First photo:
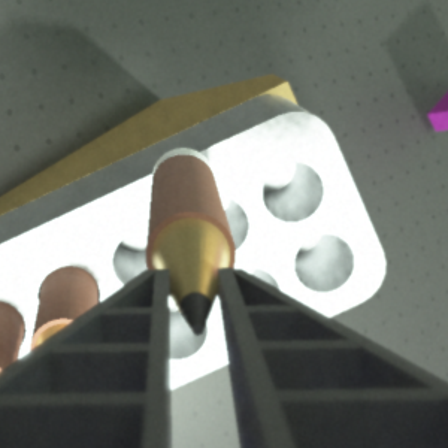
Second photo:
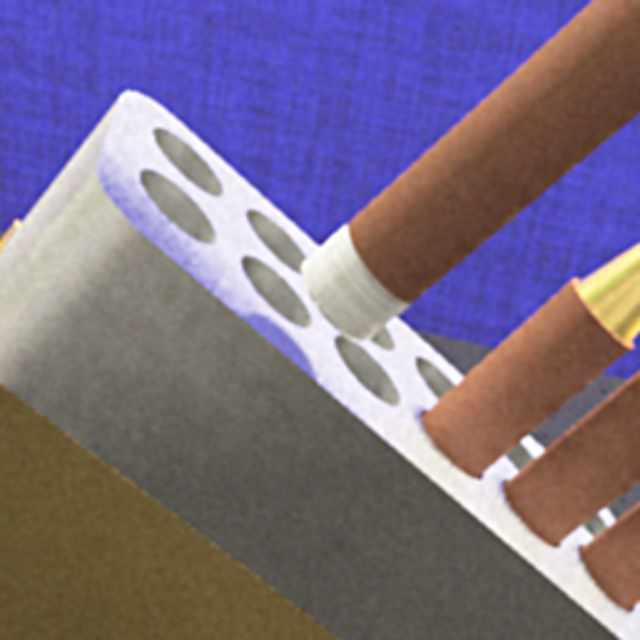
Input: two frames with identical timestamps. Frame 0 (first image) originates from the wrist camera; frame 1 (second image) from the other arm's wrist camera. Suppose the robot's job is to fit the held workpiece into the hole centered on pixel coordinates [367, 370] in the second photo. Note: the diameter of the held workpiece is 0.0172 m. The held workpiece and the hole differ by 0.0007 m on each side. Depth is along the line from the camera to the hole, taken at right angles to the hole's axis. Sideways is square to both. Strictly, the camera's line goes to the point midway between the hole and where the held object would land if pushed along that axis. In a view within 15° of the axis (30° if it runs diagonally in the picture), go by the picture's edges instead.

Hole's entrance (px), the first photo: (143, 261)
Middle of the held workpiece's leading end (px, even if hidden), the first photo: (182, 178)
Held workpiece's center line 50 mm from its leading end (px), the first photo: (187, 222)
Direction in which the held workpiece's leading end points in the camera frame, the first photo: [0.02, -0.14, 0.99]
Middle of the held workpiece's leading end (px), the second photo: (332, 305)
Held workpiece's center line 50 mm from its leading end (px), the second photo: (572, 96)
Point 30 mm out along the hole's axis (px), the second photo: (483, 260)
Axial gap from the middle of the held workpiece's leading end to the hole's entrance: 11.7 mm
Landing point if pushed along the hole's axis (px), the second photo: (287, 351)
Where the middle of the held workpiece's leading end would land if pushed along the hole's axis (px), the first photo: (179, 168)

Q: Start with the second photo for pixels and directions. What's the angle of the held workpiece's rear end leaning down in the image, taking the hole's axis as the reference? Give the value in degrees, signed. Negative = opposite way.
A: 4

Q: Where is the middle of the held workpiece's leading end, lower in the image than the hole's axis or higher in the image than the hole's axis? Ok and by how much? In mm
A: Higher, 13.1 mm

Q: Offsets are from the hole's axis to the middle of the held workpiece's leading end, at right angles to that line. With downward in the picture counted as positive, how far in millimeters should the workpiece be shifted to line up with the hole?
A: +13.1 mm

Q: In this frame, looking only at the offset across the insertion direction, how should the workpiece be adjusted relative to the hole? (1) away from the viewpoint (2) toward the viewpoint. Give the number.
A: 1

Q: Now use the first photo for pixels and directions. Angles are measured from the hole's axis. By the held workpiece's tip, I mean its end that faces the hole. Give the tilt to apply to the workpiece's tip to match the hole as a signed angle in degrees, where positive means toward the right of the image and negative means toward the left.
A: -4°

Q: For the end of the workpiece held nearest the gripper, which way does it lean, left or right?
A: left
